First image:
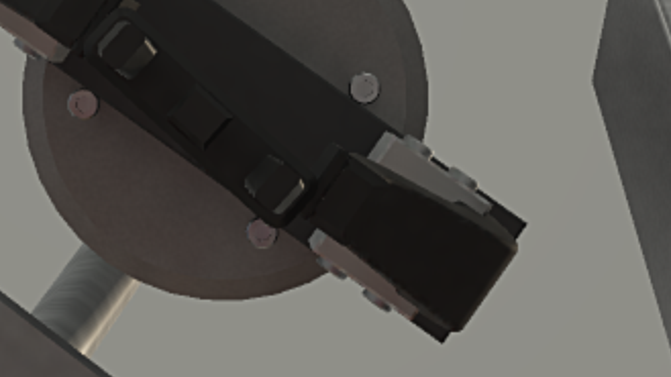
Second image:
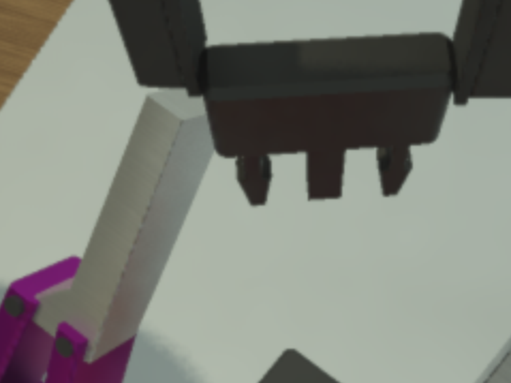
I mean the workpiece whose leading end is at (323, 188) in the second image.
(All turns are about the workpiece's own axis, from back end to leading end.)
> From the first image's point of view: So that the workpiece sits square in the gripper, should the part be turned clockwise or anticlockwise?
Anticlockwise

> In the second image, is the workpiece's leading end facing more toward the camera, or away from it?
Away

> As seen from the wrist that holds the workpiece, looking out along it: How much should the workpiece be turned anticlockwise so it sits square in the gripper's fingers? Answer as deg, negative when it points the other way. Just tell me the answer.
-7
